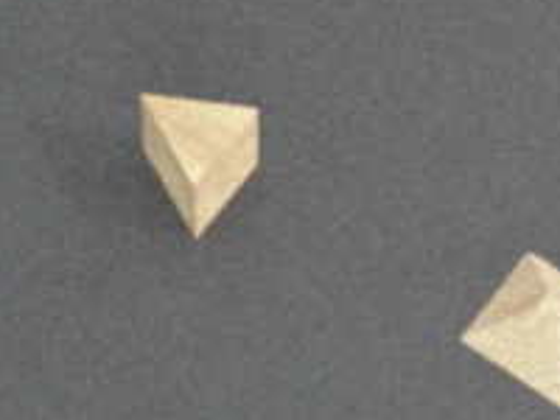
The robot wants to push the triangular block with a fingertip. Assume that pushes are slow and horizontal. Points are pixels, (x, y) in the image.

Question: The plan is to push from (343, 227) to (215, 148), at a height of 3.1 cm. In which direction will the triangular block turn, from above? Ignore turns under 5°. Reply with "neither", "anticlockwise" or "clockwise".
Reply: neither
